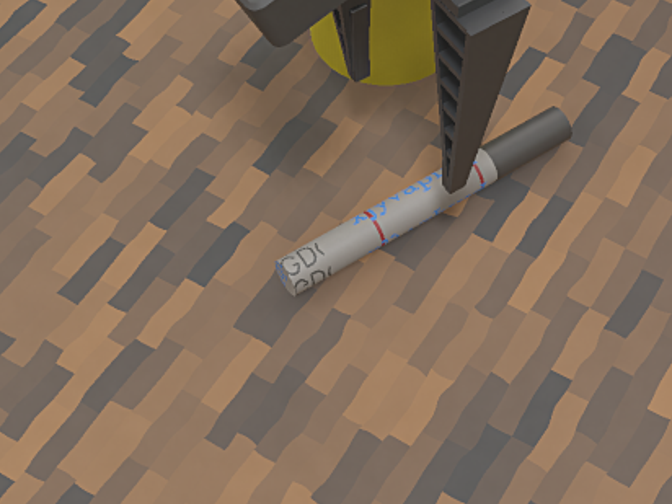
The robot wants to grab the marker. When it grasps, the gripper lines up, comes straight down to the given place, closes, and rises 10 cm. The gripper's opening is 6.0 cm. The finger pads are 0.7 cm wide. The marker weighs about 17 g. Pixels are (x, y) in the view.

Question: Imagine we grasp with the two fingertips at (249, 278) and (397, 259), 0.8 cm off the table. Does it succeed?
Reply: No.
